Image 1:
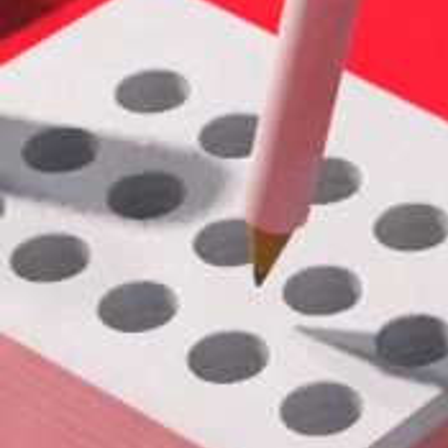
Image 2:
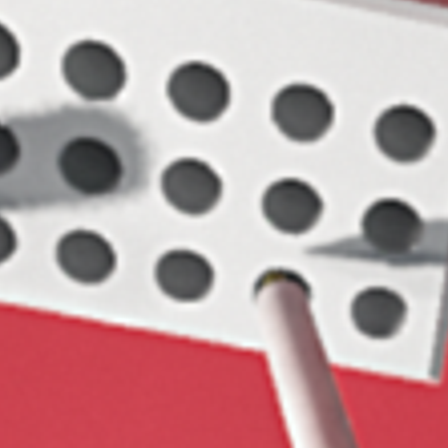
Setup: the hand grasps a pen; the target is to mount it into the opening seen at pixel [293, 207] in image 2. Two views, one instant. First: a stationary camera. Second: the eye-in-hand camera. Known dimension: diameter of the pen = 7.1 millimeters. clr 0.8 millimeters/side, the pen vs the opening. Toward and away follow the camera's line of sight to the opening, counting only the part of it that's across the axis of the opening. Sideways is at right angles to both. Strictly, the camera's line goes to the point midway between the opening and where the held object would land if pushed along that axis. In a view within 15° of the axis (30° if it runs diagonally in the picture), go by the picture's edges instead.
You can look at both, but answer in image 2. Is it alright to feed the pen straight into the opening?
Not yet. Tilt the pen's tail end 15° left and 9° farther from the camera, pivoting on its leading end. Move the pen 7.7 mm closer to the camera. Then push it straight in.
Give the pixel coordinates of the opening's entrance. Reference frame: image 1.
[324, 289]
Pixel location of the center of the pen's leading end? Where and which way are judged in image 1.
[257, 284]
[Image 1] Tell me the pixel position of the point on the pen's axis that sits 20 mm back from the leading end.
[286, 157]
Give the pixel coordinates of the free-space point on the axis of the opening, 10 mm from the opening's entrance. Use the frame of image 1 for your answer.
[314, 217]
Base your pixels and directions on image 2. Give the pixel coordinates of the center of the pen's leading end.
[270, 269]
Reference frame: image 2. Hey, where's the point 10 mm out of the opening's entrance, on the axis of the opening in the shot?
[280, 238]
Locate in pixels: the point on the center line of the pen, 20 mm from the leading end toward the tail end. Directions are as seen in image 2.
[290, 331]
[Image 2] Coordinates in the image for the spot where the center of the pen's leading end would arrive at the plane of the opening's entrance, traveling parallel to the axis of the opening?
[276, 253]
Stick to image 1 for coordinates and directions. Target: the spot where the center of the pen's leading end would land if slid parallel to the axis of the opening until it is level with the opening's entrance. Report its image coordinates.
[263, 319]
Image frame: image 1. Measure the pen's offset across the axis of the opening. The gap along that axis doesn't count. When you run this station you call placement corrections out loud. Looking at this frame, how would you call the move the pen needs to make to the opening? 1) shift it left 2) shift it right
2
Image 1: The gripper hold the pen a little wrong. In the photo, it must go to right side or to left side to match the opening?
Right side
